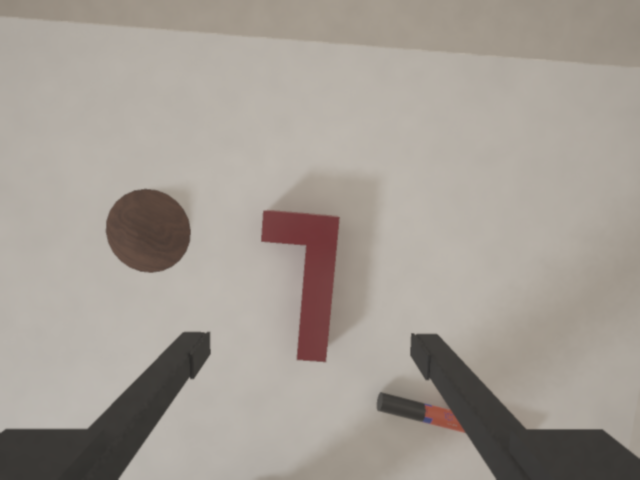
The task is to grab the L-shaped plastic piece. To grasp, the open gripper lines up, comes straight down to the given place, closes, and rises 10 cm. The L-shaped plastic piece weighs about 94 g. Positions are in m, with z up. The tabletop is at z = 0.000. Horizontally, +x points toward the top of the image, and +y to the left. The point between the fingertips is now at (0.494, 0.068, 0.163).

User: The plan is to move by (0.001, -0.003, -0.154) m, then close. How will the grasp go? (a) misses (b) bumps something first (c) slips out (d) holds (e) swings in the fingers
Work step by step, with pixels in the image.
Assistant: Open fingertips: (266, 268) and (363, 269)
Their height above the table: 0.009 m
Way in: clear.
The fingers overlap it by 0.018 m from their tips.
Width at the pads: 0.024 m
Once gripped, the pads press on it head-on.
Weight: about 94 g
Center of mass: (310, 272), 0.007 m horizontally from the middle of where it's gripped
The pads can hold that.
Answer: d

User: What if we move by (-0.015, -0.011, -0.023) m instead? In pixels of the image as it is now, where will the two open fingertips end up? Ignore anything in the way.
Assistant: (248, 353) and (418, 354)

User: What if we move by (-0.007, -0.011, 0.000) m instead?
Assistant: (238, 357) and (436, 359)

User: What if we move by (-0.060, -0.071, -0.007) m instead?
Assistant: (377, 463) and (556, 463)

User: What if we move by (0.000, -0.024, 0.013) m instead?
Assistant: (264, 356) and (481, 357)
